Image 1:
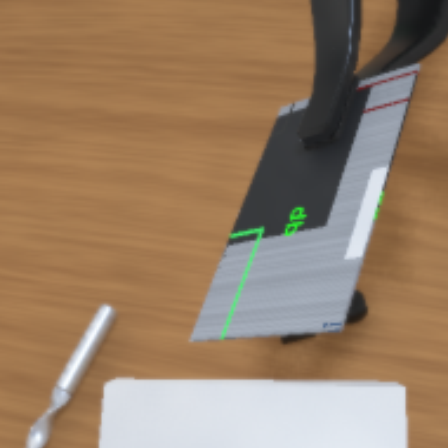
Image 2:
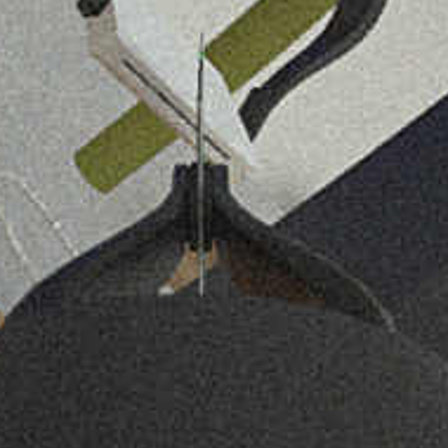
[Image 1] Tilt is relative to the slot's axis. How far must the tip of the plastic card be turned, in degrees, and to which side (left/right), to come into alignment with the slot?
17 degrees, right

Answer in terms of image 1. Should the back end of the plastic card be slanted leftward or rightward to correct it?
It should be slanted leftward.

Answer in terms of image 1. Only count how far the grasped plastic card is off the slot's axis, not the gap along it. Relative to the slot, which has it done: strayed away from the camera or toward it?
toward

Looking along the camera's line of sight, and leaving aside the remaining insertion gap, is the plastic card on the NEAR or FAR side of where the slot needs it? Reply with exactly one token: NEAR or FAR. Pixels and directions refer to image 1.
NEAR

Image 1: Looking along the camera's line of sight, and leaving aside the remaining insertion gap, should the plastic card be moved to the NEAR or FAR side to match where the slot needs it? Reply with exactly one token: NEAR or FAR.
FAR
